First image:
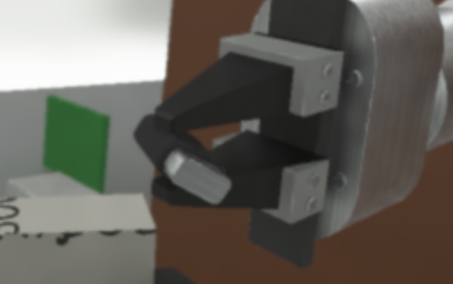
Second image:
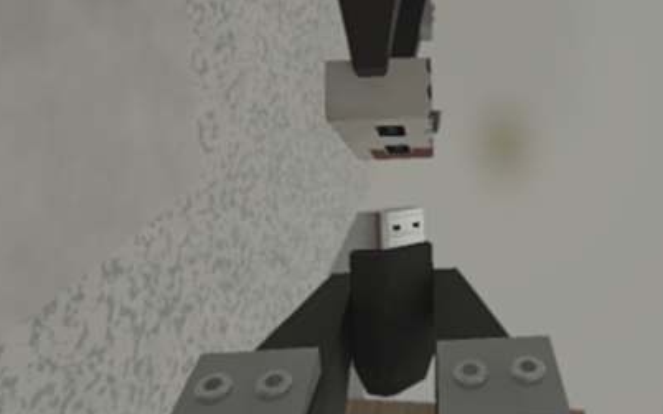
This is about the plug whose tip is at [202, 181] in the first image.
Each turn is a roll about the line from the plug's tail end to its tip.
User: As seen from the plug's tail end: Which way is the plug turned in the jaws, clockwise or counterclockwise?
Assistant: Counterclockwise
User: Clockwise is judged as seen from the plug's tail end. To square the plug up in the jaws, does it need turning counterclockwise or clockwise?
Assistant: Clockwise
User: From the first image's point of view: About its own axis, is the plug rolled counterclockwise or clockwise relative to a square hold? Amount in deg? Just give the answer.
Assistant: Clockwise, 32°
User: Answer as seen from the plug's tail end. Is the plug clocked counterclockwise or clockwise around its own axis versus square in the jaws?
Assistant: Counterclockwise
